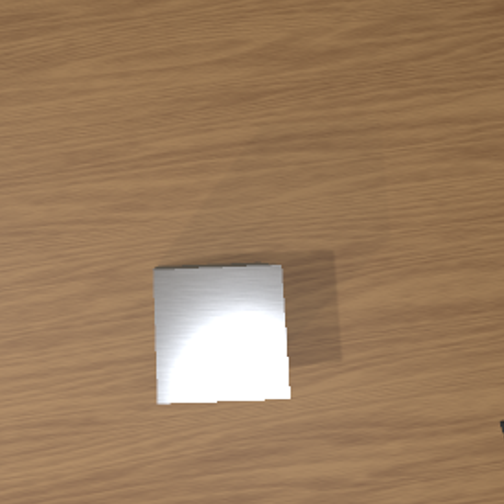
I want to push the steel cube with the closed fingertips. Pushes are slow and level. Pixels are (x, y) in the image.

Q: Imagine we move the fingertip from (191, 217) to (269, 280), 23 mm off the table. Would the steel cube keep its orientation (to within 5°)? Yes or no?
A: No

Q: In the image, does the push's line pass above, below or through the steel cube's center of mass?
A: Above it

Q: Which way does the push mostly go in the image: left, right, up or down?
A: right
